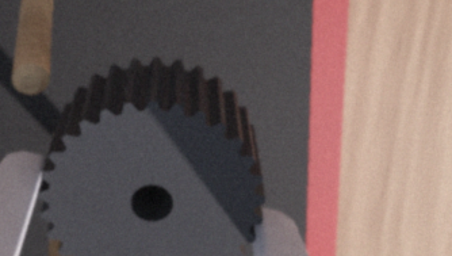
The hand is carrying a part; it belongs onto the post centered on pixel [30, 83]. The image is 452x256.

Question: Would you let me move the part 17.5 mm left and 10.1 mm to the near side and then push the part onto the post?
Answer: Not yet. Tilt the part's tail end 7° right and 8° to the far side, pivoting on its leading end. Then make that move, and push it straight on.
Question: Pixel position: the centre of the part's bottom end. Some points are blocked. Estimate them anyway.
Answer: (155, 149)
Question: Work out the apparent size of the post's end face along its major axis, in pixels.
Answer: 22 px
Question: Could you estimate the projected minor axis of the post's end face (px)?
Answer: 18 px
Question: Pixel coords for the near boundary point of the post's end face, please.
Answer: (29, 74)
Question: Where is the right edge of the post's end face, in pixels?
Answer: (41, 83)
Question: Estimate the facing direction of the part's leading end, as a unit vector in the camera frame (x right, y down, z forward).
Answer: [0.00, -0.31, 0.95]
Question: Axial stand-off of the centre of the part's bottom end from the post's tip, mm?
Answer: 4.0 mm
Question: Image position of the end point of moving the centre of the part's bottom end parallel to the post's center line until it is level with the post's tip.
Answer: (152, 132)
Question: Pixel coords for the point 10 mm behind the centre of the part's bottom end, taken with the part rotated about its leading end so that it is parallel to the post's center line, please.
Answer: (162, 196)
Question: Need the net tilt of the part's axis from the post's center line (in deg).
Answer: 11°
